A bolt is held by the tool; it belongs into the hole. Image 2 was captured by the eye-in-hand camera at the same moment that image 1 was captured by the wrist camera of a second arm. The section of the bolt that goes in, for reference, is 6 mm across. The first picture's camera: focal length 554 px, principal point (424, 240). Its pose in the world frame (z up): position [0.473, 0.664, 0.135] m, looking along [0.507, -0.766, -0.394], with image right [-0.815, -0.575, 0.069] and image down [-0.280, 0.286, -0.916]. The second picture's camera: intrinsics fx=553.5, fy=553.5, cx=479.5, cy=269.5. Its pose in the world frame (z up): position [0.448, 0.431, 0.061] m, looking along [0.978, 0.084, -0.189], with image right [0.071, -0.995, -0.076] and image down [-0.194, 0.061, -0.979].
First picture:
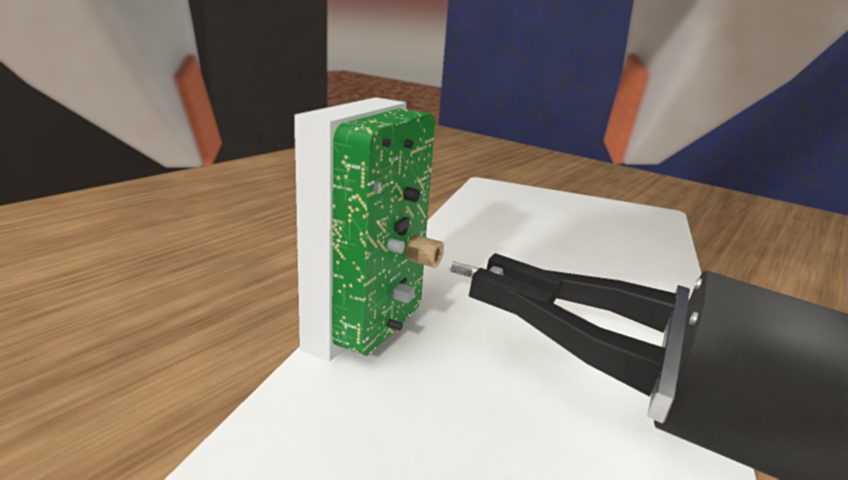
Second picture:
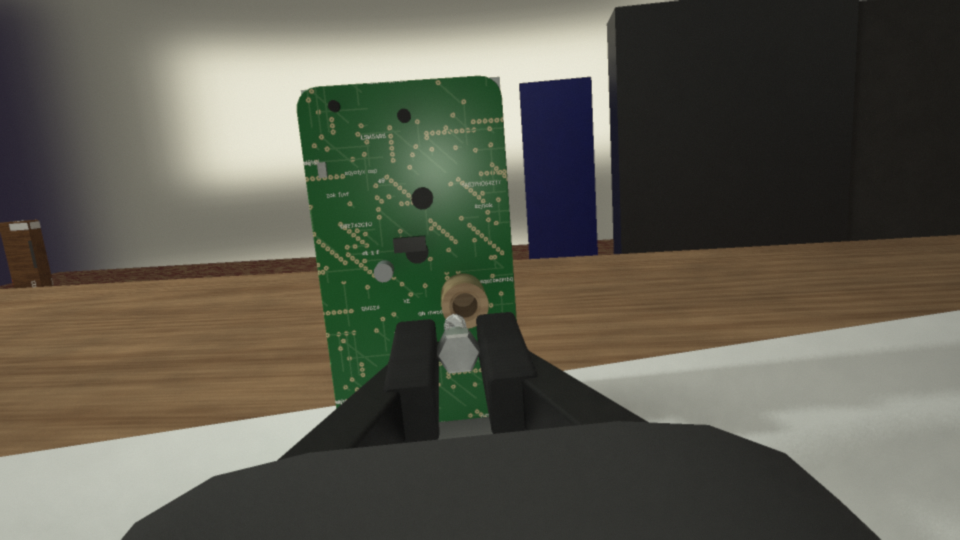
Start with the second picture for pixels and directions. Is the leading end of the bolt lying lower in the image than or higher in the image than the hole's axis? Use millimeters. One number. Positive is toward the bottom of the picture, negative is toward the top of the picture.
2.8
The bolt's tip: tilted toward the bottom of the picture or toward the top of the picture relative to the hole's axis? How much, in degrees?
0 degrees
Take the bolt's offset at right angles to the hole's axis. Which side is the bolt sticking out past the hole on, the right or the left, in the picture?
left
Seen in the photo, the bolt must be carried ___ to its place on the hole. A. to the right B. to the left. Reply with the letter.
A
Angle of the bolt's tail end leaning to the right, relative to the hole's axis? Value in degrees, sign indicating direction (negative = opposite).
0
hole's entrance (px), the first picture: (438, 254)
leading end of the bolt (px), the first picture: (451, 266)
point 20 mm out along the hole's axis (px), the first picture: (475, 264)
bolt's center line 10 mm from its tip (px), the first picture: (470, 271)
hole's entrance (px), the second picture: (465, 306)
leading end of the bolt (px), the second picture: (455, 324)
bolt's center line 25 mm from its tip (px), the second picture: (458, 354)
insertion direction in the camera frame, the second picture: [-0.08, -0.18, 0.98]
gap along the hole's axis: 9.3 mm
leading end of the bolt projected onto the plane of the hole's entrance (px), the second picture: (454, 315)
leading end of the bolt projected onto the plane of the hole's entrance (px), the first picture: (434, 261)
